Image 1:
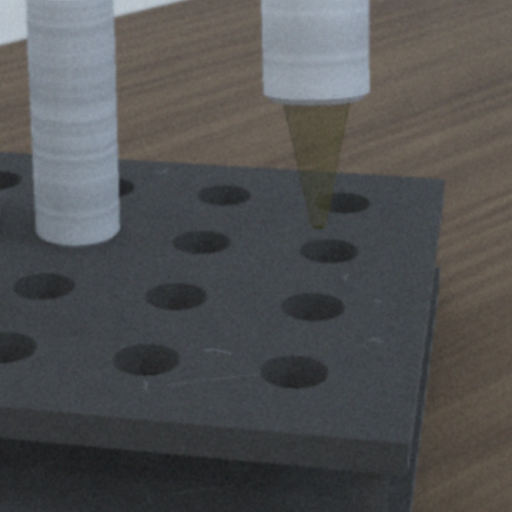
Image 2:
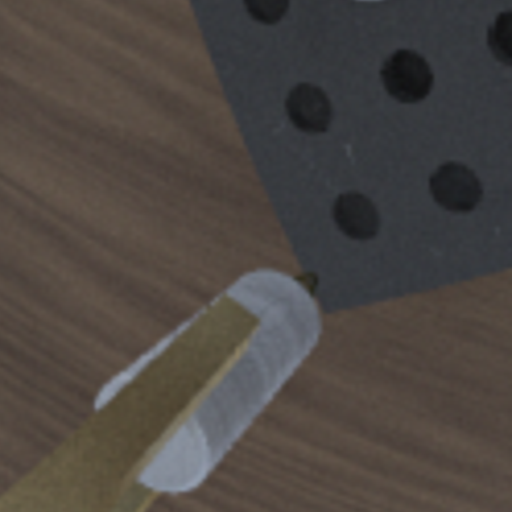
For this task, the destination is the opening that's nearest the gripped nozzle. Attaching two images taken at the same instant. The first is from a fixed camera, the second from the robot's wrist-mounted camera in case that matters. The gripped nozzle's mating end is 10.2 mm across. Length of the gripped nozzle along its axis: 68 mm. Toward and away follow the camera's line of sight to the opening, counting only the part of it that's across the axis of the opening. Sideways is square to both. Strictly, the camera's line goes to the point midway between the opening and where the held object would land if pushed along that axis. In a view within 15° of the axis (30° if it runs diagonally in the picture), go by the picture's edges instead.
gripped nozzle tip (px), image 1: (318, 227)
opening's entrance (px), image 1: (294, 371)
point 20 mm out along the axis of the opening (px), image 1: (296, 254)
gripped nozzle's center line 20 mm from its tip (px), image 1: (316, 95)
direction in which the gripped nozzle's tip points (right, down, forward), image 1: [0.03, 0.98, 0.18]
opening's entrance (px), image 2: (356, 216)
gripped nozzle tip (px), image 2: (312, 277)
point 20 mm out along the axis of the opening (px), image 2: (314, 252)
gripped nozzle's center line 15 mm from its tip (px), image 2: (285, 304)
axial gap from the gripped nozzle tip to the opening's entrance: 24.5 mm
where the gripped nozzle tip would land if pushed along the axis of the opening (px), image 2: (364, 230)
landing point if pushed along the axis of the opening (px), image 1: (315, 372)
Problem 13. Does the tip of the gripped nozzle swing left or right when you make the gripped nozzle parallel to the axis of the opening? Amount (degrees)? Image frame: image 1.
2° left
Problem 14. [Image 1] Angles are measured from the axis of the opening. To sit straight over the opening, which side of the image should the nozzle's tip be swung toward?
Left
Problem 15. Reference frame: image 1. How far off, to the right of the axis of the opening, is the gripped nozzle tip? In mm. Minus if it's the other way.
3.3
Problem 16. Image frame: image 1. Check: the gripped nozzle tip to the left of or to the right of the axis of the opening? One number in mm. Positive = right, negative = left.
3.3
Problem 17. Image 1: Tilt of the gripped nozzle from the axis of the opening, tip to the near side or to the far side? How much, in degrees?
10° to the near side
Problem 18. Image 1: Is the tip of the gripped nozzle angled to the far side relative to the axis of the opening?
no
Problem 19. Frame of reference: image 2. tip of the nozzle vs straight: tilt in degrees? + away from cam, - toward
+10°
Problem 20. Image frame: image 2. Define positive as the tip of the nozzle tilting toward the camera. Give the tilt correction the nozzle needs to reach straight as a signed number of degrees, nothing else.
10
